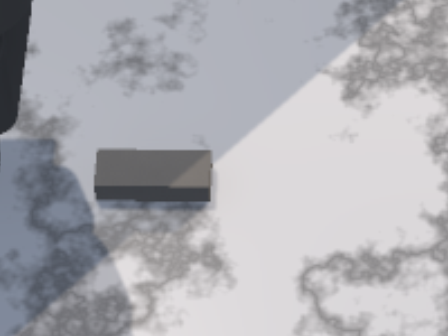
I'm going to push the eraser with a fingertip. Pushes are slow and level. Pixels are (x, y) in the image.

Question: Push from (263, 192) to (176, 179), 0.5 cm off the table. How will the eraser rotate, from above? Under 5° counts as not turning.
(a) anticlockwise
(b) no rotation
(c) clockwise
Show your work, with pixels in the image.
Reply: In the image, it goes mostly left.
The center of mass is at (153, 175).
The push's line passes through the center of mass.
Pushing left, through the center of mass, slides it with almost no turn.
Answer: b
